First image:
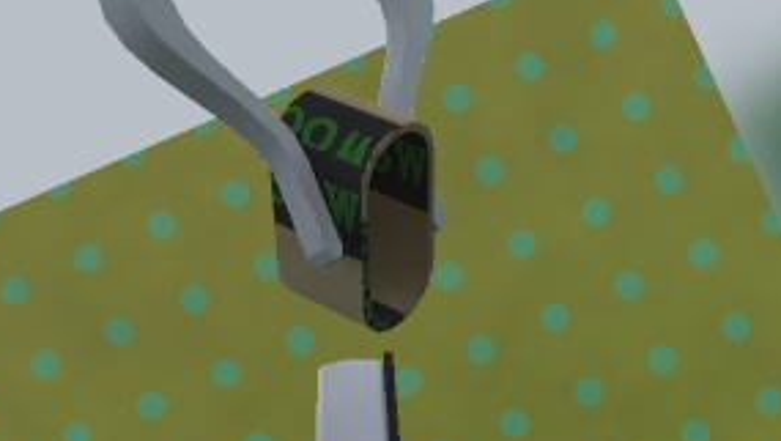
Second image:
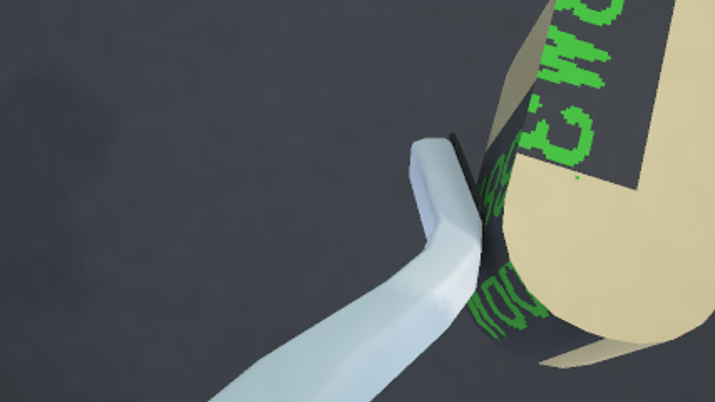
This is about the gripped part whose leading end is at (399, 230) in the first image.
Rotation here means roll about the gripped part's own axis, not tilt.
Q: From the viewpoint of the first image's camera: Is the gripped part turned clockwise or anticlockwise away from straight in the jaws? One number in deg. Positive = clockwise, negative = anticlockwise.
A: -19.1
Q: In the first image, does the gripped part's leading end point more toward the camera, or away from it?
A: toward
